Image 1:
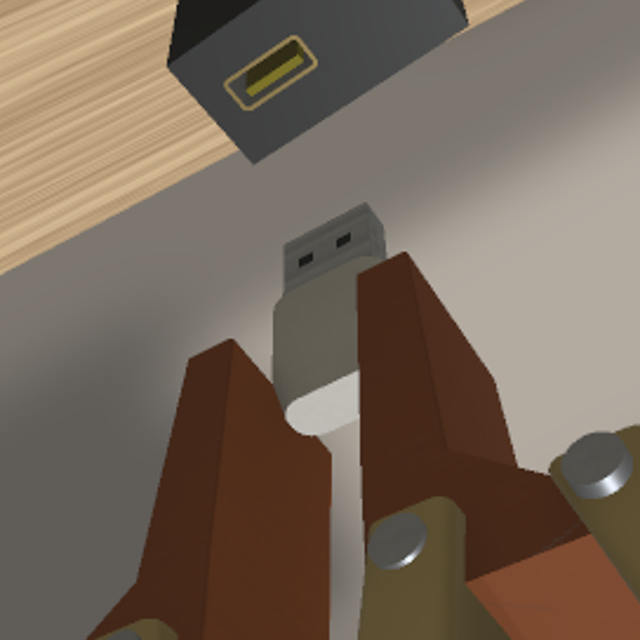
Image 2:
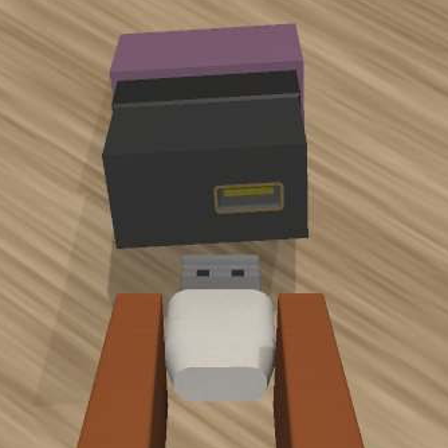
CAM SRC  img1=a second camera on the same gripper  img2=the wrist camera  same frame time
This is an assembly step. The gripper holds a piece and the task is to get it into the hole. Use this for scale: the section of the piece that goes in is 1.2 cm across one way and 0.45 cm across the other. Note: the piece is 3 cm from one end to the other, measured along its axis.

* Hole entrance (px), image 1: (270, 73)
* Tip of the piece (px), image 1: (333, 235)
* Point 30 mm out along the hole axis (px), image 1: (266, 187)
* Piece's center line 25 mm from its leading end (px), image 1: (339, 371)
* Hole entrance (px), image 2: (249, 197)
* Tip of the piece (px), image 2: (220, 266)
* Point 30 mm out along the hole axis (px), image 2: (253, 279)
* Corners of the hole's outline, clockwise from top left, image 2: (216, 188), (280, 184), (280, 207), (218, 210)
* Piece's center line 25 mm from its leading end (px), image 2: (220, 361)
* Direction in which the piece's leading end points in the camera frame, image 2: [-0.02, -0.60, 0.80]
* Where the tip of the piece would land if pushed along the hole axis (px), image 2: (220, 166)
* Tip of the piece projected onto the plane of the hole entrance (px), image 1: (327, 90)
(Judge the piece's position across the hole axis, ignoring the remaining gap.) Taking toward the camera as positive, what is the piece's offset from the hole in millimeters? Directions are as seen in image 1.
-2.6 mm
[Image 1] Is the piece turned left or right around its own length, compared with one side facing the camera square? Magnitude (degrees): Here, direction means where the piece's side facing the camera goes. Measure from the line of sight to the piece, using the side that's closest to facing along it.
Left, 30°
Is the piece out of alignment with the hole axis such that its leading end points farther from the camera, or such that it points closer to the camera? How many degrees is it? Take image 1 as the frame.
0°
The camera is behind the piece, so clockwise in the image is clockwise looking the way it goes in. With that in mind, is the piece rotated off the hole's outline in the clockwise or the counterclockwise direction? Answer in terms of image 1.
It's rotated off in the clockwise direction.
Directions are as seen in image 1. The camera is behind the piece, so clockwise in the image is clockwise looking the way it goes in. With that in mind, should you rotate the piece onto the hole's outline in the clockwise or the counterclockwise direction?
Rotate it in the counterclockwise direction.
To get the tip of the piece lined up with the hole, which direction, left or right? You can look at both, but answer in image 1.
Left
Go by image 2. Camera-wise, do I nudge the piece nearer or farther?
farther
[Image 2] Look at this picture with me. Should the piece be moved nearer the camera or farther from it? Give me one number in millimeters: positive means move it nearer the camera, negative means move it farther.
-6.8 mm
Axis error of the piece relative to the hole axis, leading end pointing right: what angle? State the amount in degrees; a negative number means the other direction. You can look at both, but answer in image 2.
0
